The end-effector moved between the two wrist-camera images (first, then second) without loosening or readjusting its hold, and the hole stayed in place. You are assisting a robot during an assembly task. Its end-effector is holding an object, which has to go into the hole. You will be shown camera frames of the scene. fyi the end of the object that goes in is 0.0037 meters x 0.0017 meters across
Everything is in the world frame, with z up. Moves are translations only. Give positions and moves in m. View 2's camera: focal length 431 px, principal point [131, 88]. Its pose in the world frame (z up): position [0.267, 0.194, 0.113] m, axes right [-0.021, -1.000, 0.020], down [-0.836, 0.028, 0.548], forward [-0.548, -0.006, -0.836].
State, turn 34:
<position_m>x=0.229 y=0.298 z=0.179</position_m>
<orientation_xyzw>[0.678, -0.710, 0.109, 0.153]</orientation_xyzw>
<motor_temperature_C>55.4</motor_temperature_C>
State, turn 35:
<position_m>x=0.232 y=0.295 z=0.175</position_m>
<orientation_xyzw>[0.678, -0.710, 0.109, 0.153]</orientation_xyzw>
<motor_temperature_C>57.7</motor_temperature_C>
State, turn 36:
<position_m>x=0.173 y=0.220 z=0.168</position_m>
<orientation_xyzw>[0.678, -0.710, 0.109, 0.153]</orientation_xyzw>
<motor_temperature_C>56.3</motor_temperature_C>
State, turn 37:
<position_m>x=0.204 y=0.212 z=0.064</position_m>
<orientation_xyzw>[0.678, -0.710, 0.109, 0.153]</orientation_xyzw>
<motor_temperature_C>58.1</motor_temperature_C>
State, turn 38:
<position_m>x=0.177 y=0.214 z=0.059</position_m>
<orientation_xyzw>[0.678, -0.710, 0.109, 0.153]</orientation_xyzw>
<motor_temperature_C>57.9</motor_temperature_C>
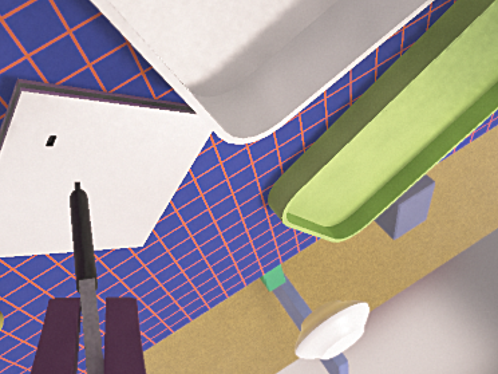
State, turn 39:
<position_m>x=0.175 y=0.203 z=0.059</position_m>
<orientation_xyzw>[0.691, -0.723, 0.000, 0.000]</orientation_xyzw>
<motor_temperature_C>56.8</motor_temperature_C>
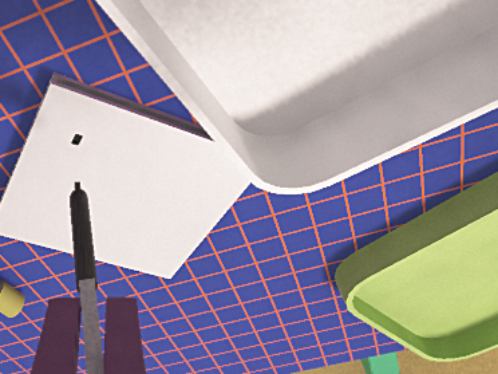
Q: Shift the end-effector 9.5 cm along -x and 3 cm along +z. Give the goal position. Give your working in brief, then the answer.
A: Now at x=0.175 y=0.203 z=0.059
Move by x=-0.095 y=0.000 z=0.030
x: 0.175 - 0.095 = 0.080
y: 0.203 + 0.000 = 0.203
z: 0.059 + 0.030 = 0.089
Answer: x=0.080 y=0.203 z=0.089
